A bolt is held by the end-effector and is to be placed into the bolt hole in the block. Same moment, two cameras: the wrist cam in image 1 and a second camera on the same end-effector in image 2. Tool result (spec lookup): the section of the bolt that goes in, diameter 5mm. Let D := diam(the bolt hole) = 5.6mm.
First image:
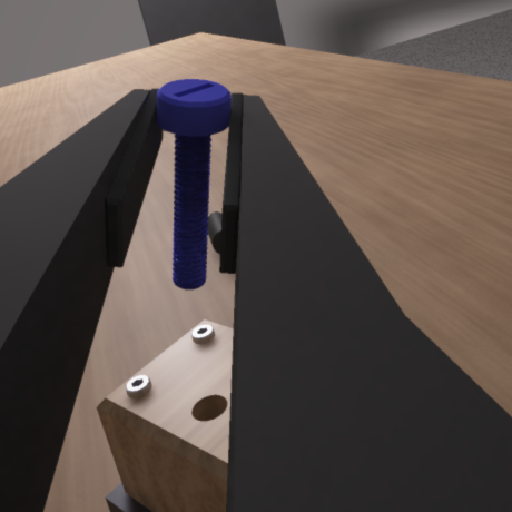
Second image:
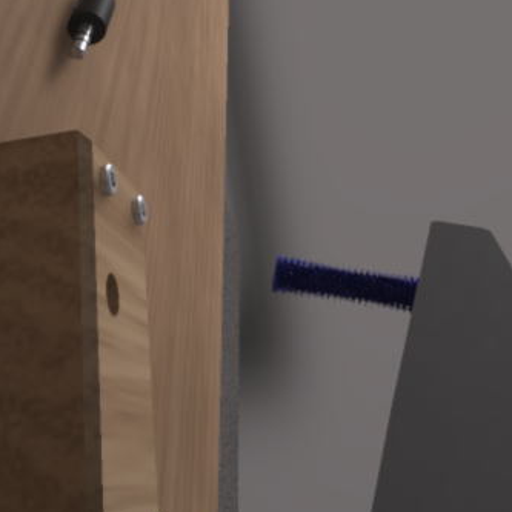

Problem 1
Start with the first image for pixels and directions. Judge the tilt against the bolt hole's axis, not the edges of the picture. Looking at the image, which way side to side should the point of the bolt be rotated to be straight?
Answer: Right

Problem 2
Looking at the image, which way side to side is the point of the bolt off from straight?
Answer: Left

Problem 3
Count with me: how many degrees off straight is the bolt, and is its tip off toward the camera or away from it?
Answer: 13 degrees, away from the camera.

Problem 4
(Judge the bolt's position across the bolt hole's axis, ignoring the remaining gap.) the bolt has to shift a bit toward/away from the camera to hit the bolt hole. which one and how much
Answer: toward, 1.0 mm

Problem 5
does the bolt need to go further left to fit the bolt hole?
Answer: yes
